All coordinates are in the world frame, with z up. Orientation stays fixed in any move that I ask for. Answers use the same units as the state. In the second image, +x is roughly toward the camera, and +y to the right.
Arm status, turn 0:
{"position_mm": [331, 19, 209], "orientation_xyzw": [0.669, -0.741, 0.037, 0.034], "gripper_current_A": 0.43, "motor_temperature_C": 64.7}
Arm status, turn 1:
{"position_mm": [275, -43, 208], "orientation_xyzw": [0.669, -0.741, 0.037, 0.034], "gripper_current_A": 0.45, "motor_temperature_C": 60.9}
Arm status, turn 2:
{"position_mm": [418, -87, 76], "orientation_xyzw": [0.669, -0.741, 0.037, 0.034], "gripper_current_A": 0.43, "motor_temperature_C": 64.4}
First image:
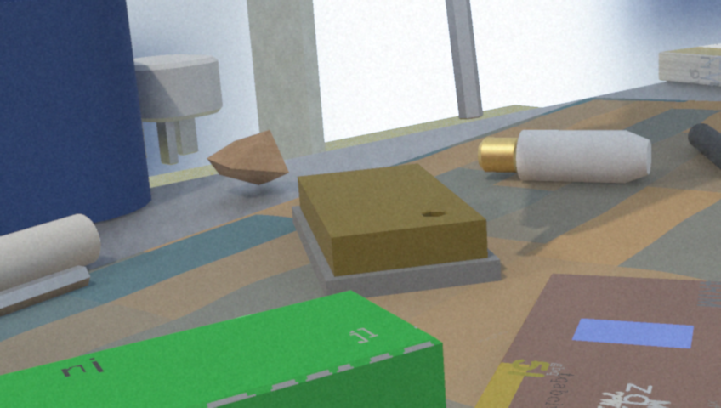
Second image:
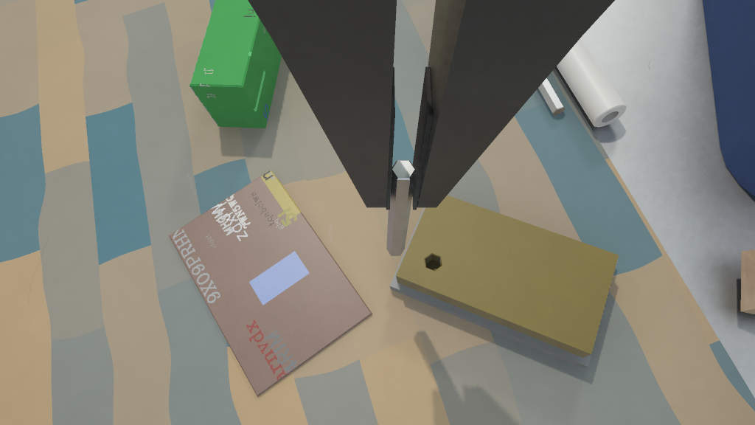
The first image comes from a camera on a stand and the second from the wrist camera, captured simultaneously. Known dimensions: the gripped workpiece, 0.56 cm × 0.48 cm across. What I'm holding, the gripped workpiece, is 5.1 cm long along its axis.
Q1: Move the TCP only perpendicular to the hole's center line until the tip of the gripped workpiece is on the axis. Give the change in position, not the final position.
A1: [-1, 12, 0]
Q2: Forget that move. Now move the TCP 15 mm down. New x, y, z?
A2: [418, -87, 61]
